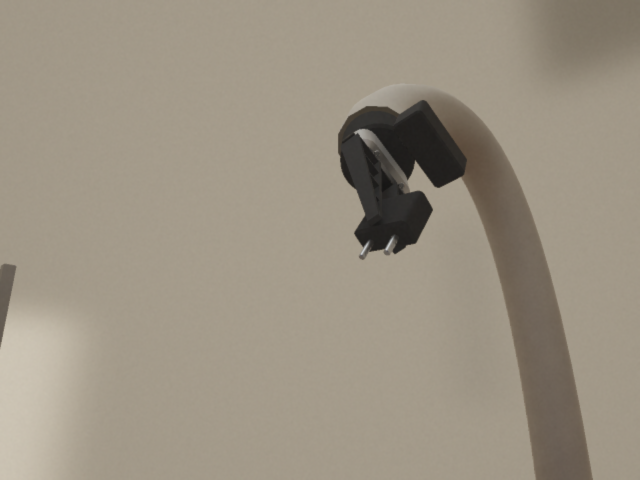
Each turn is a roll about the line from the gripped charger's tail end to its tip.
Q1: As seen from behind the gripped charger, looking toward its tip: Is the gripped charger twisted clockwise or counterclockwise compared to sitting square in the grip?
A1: Counterclockwise
